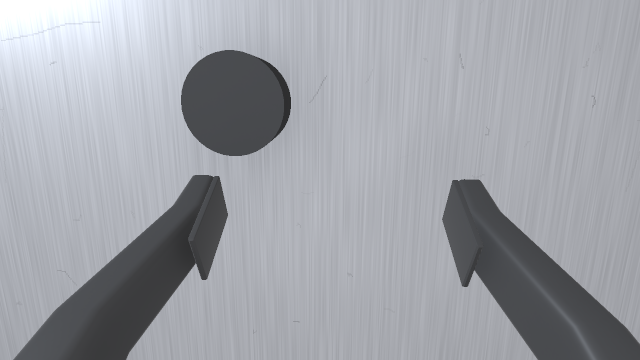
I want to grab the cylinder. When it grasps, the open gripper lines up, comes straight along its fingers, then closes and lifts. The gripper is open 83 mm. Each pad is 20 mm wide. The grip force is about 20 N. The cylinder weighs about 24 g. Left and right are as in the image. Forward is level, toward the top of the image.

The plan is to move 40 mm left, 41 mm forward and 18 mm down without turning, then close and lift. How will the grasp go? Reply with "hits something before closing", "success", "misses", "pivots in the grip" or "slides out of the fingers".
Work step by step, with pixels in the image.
Open fingertips: (134, 84) and (340, 86)
Their height above the table: 11 mm
Way in: clear.
The fingers overlap it by 17 mm from their tips.
Width at the pads: 38 mm
Once gripped, the pads press on it head-on.
Weight: about 24 g
Center of mass: (239, 103)
The pads can hold that.
Answer: success
